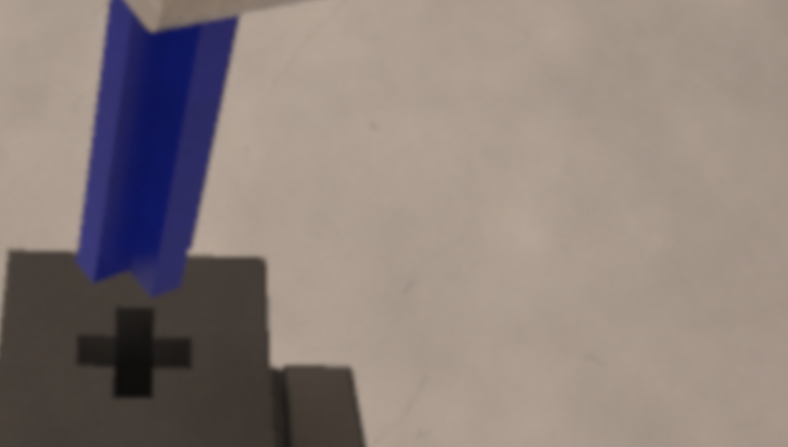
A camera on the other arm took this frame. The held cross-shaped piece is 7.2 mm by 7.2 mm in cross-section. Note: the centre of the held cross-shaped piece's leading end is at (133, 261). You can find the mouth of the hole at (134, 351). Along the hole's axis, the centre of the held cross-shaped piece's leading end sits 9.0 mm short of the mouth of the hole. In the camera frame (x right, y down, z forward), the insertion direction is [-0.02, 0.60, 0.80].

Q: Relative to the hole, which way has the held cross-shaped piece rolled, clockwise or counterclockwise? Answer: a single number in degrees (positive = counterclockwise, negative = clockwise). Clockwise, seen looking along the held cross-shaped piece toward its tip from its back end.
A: 32.9
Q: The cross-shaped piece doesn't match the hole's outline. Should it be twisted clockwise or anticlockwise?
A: clockwise
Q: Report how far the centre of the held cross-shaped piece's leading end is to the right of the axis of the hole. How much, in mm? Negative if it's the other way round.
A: -0.2
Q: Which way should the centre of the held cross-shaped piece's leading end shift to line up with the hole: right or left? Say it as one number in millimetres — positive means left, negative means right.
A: -0.2
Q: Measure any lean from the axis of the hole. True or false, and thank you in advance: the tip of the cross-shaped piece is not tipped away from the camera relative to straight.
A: True
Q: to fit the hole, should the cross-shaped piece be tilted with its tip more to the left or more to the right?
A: right
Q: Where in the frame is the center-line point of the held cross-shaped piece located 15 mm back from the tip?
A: (167, 58)
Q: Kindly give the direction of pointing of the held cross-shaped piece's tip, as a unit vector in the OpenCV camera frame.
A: [-0.13, 0.67, 0.73]
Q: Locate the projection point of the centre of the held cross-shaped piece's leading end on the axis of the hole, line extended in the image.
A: (136, 261)
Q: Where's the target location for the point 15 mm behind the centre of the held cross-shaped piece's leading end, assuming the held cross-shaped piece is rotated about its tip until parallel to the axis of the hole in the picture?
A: (138, 73)
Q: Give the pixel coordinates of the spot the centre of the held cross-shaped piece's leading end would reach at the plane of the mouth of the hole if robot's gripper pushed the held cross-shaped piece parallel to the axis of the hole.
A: (131, 351)
